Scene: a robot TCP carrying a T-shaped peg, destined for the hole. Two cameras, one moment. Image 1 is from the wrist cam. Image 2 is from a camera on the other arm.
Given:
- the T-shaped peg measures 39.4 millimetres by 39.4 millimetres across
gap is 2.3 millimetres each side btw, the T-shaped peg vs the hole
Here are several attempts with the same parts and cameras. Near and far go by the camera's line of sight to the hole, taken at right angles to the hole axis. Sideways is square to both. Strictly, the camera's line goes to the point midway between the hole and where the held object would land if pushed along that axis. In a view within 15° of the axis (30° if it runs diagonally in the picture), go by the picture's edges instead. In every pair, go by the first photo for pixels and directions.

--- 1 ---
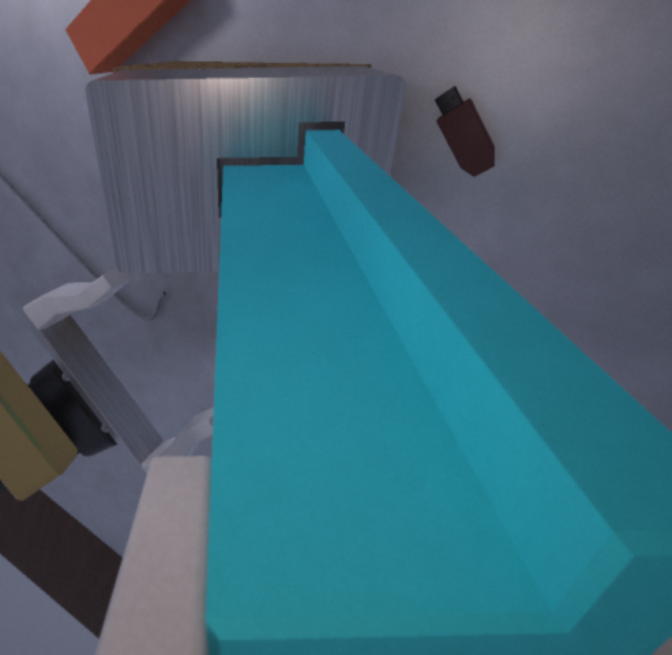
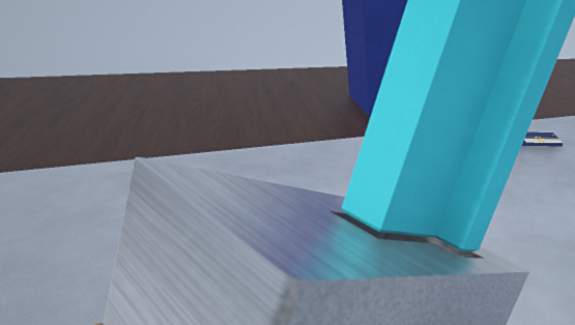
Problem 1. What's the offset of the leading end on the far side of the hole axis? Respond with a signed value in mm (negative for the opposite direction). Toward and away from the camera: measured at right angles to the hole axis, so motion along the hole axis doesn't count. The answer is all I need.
0
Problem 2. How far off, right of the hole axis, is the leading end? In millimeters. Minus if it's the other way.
0
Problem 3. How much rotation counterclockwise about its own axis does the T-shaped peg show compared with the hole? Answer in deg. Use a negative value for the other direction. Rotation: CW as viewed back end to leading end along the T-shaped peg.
0.0
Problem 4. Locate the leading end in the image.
(278, 188)
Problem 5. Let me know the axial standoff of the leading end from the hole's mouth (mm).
1 mm

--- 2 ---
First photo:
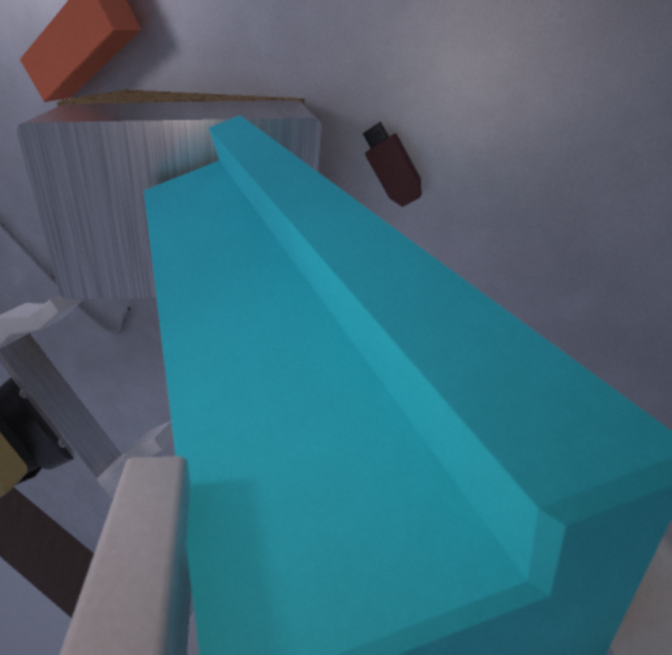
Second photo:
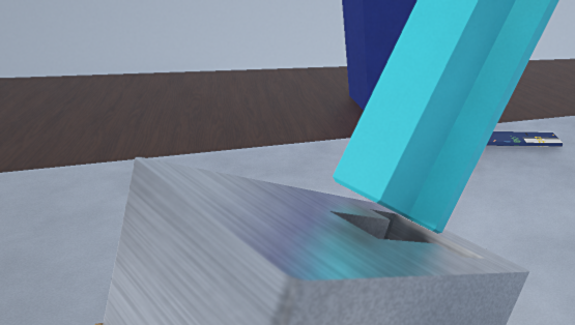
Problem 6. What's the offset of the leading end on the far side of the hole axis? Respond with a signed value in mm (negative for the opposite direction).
-12
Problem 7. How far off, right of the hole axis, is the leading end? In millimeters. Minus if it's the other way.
-3
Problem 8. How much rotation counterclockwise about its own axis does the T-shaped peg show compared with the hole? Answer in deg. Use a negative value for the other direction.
17.4
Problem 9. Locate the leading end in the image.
(204, 191)
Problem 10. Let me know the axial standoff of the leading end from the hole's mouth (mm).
5 mm

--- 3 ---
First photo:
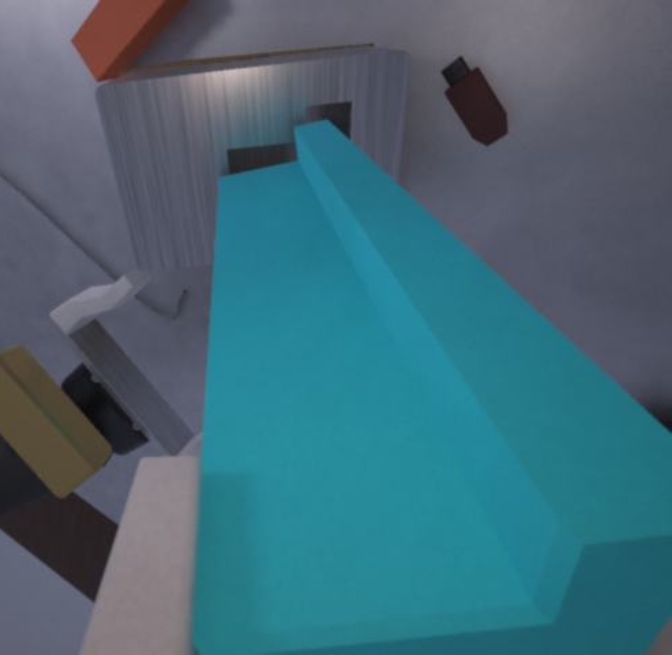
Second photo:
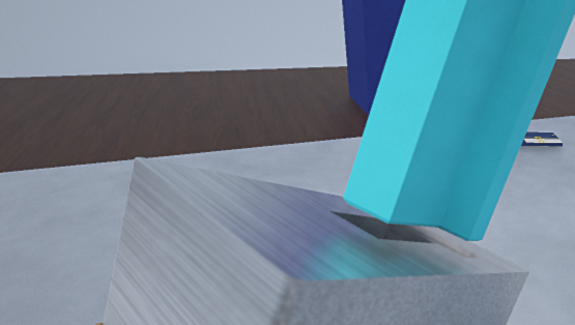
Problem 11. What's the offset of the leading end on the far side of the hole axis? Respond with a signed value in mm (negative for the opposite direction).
2
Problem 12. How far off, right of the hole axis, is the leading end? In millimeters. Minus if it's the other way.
-6
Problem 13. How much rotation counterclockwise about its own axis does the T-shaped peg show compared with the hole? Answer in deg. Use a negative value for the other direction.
5.8
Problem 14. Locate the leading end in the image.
(277, 188)
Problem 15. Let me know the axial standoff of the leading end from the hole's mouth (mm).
5 mm

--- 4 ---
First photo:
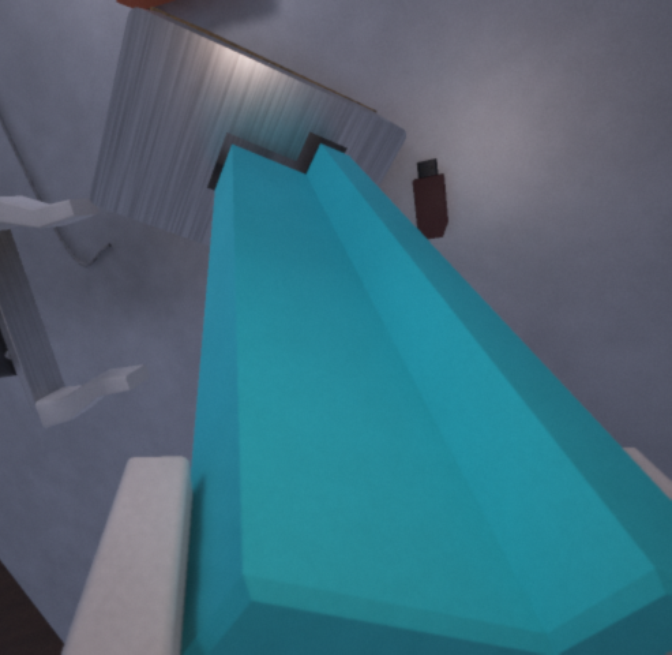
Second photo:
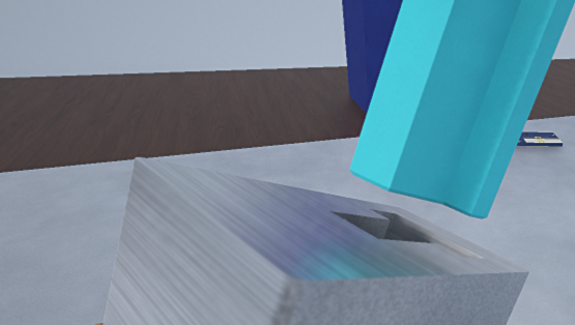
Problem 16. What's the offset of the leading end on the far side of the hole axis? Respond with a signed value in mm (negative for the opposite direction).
-1
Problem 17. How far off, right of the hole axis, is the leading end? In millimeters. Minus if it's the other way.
1
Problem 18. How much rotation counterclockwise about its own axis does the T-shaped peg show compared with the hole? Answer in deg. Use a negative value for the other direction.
0.0
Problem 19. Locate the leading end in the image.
(274, 187)
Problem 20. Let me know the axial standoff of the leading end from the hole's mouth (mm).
12 mm

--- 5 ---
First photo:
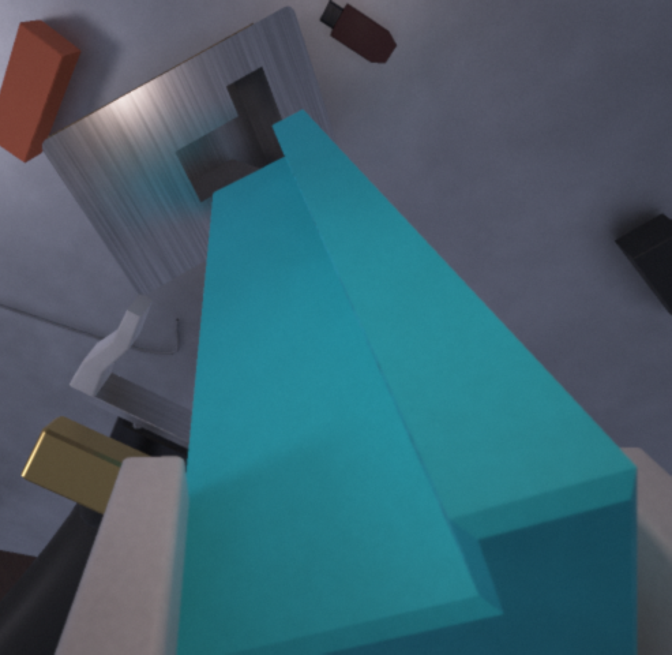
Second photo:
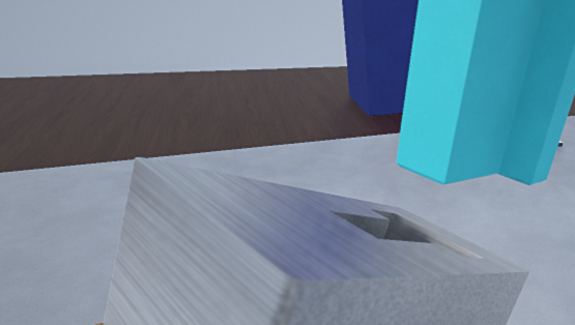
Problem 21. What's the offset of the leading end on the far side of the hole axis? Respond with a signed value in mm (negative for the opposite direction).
10
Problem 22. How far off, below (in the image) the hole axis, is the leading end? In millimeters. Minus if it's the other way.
9
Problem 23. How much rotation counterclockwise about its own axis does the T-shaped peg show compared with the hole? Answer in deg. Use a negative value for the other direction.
1.6
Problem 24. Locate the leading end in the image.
(272, 188)
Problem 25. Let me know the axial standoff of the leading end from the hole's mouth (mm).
25 mm

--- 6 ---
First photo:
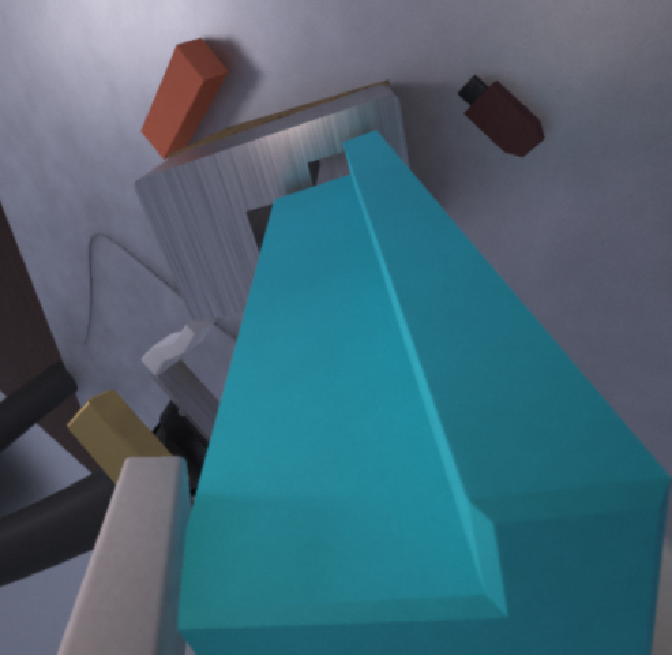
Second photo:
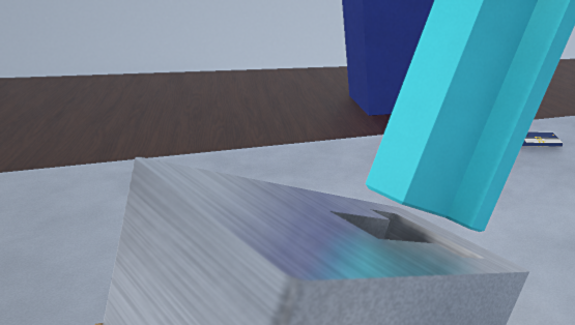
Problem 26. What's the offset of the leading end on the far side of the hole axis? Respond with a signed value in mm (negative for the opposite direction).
-11
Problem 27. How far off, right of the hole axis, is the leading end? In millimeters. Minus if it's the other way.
9
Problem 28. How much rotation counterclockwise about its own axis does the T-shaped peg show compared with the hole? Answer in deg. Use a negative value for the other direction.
1.7
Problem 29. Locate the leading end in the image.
(332, 204)
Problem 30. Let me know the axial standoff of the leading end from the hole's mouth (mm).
7 mm
